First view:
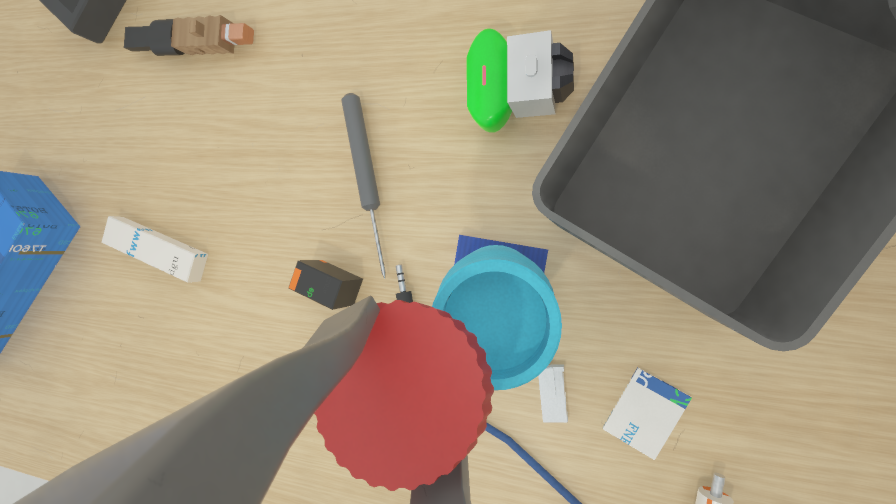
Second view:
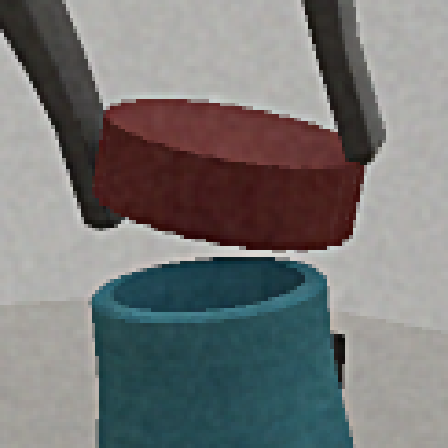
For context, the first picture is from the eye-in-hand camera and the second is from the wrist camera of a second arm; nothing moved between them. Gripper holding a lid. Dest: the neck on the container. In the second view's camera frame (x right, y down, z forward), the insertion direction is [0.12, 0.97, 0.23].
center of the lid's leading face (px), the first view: (412, 387)
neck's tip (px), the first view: (494, 325)
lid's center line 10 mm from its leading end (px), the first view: (398, 390)
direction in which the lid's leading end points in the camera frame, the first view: [0.24, 0.19, 0.95]
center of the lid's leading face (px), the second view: (221, 209)
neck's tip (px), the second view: (207, 285)
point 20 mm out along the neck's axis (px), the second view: (194, 150)
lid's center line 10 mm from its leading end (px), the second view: (232, 148)
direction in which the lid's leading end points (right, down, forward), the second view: [-0.14, 0.94, 0.30]
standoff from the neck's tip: 5.6 mm
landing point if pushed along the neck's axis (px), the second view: (225, 243)
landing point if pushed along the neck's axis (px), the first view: (416, 380)

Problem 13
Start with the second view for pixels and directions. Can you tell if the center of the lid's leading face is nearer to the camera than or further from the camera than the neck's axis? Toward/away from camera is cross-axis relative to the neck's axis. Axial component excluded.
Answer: further

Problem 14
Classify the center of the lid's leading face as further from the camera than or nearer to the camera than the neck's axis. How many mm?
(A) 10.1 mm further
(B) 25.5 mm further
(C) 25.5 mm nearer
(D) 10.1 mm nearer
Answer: B

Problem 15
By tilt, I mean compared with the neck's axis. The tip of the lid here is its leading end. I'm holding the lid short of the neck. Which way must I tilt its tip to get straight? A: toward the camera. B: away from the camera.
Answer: A

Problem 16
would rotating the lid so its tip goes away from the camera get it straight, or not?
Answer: no
